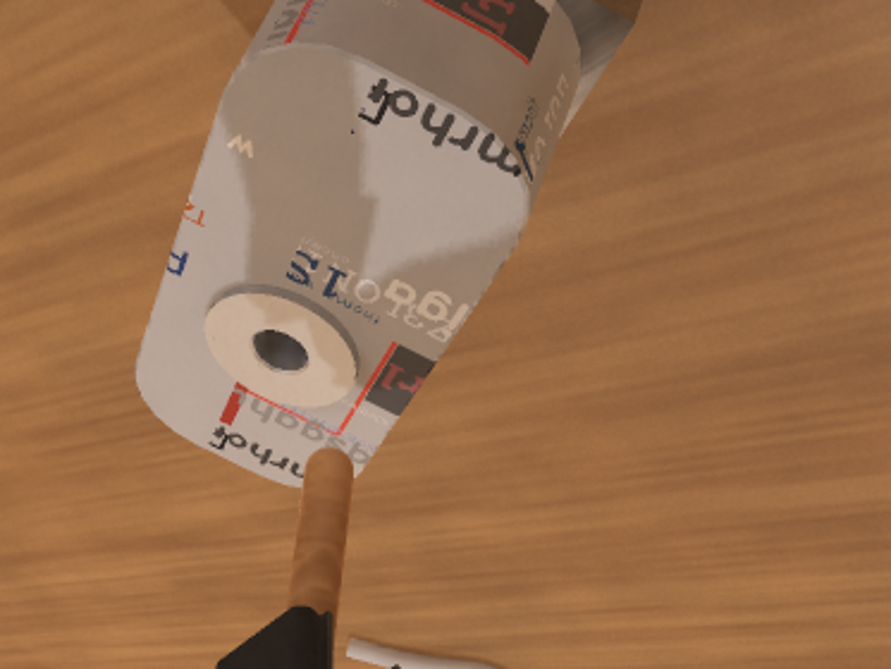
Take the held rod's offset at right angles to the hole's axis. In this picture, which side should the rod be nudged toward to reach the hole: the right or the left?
It should be nudged toward the left.

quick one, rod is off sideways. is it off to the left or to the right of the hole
to the right

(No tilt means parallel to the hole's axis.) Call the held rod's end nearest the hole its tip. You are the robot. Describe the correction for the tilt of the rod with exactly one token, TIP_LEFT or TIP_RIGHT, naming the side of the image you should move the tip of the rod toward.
TIP_RIGHT

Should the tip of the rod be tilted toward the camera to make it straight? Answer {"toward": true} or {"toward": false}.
{"toward": false}

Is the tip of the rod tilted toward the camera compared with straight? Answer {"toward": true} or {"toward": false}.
{"toward": true}
